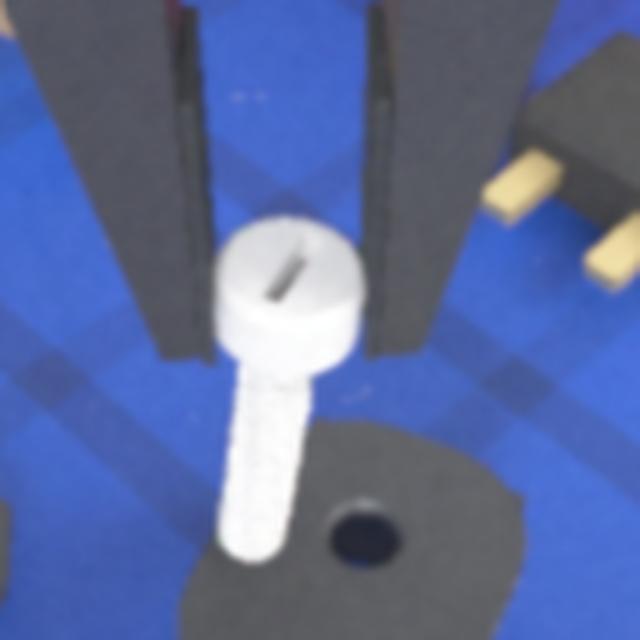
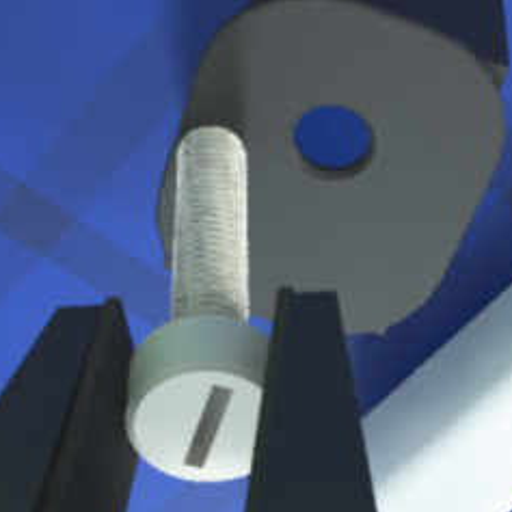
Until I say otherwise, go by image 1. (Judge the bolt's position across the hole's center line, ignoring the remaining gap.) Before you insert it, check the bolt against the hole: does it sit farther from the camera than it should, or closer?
Closer
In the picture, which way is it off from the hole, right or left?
left
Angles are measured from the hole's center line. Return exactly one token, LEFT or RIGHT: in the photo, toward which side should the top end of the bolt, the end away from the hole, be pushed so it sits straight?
LEFT
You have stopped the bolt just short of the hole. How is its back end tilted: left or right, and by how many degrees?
Right, 6°
